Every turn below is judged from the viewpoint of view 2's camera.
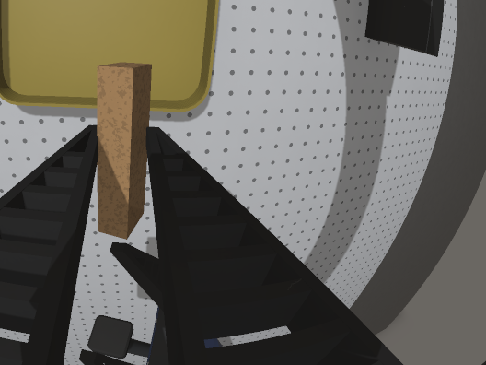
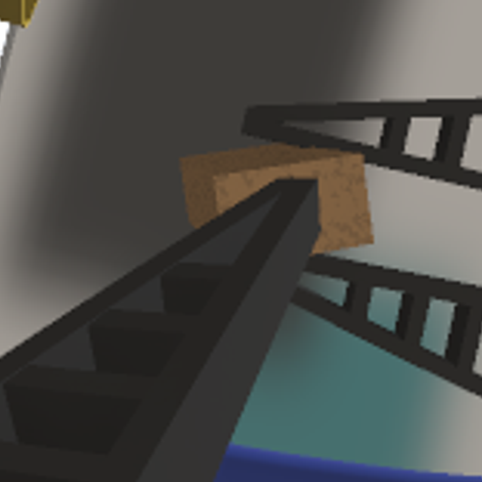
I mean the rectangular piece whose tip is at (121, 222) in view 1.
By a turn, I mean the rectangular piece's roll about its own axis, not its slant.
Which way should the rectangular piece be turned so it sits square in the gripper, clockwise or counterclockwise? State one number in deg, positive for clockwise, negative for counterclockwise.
+21

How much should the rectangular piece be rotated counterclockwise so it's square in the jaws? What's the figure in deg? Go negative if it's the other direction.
-21
